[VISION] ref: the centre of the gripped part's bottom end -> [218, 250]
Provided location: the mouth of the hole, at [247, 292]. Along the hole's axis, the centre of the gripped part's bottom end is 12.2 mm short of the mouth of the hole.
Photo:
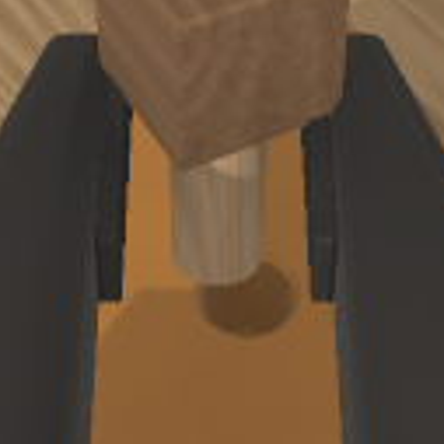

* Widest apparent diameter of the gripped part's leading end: 92 px
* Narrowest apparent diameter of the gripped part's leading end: 68 px
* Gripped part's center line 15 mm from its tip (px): [218, 135]
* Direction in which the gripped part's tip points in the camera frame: [0.00, 0.74, 0.67]
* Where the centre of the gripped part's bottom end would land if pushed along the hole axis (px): [220, 321]

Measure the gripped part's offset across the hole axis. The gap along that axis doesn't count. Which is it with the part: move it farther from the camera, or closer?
Move it farther from the camera, 3 mm.

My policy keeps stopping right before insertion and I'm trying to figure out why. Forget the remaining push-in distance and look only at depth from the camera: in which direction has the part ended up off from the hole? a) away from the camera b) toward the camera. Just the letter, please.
b

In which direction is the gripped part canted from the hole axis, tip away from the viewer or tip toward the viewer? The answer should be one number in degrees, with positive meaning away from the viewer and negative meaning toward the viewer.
-7
